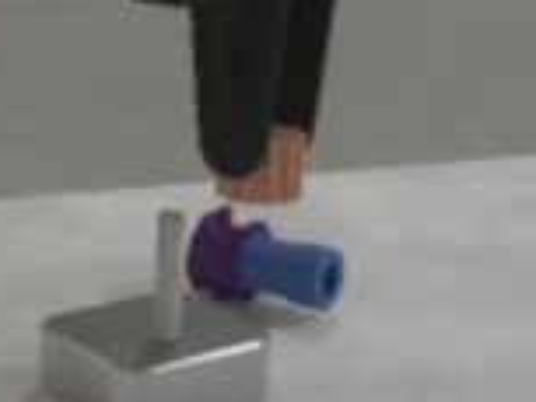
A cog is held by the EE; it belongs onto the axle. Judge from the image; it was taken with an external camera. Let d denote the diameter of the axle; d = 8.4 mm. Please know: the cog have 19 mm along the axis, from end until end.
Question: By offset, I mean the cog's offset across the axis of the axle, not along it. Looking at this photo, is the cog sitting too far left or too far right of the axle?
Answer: It's sitting too far right.

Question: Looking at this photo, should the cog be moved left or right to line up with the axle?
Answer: It should be moved left.

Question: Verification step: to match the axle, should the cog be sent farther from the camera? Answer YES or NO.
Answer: YES

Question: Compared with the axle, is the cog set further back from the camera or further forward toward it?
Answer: Further forward
